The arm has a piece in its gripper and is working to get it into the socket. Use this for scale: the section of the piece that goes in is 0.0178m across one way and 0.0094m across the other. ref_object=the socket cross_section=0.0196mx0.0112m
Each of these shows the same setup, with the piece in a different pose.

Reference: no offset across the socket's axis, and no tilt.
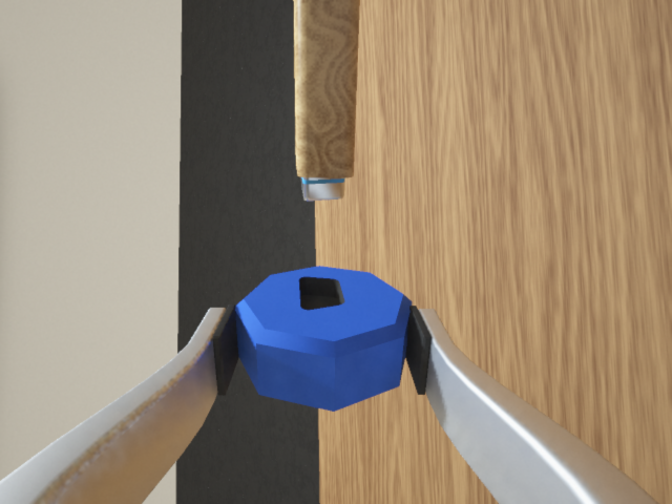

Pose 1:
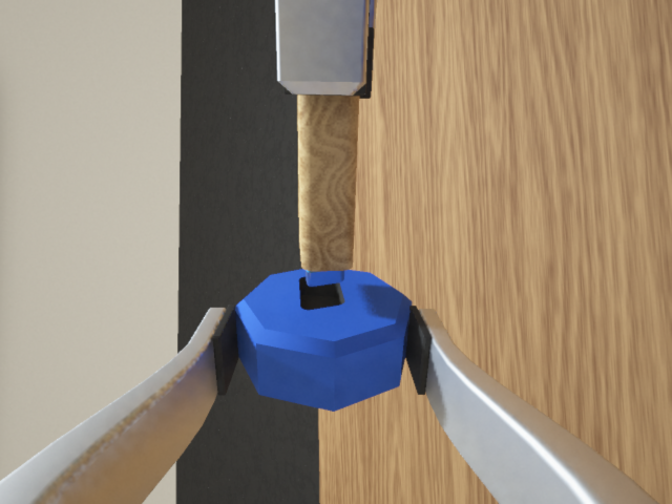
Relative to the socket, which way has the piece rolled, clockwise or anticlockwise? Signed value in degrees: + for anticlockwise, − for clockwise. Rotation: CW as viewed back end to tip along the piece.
0

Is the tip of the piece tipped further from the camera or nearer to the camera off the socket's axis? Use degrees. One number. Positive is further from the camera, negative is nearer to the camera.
0

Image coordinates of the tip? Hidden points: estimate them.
[323, 271]

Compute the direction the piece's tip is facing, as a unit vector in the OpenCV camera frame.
[-0.02, 0.94, 0.35]

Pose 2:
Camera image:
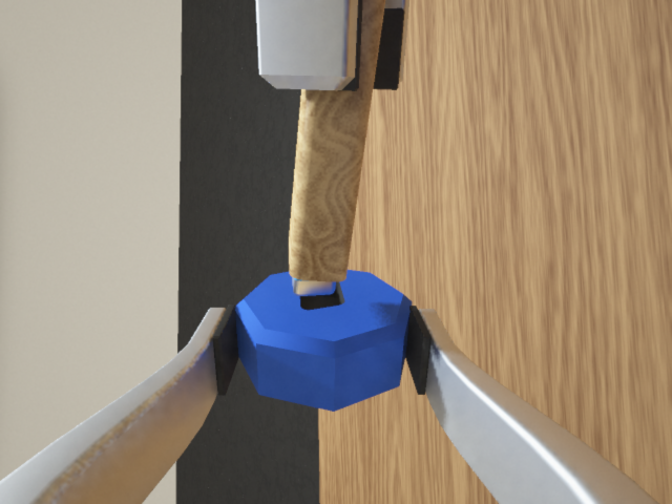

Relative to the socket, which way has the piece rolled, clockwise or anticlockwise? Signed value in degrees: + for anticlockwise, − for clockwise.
0

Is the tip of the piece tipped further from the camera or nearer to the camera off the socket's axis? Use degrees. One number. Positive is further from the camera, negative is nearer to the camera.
-1

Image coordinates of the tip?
[312, 280]

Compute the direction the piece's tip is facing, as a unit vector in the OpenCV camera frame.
[-0.12, 0.94, 0.33]
